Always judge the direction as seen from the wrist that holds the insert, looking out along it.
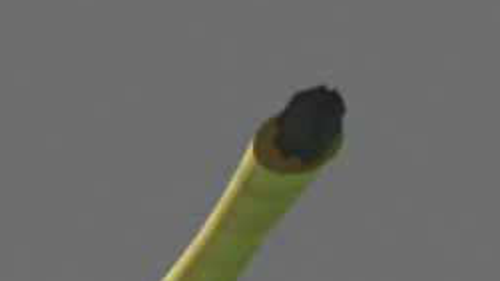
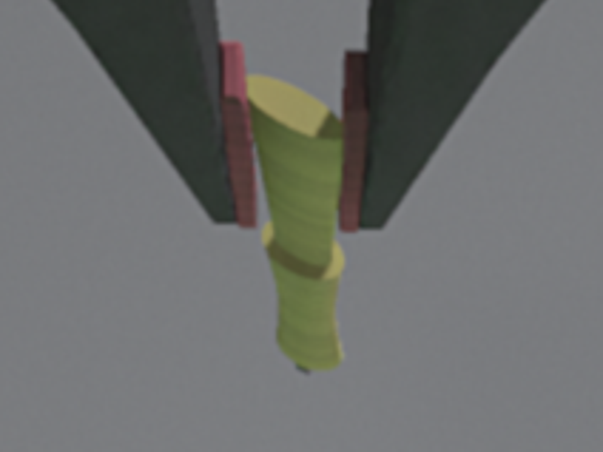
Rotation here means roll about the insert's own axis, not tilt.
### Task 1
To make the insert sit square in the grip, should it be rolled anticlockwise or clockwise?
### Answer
Anticlockwise
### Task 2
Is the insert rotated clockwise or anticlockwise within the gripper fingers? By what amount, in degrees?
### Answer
27° clockwise
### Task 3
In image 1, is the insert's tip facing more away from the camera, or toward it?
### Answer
Toward
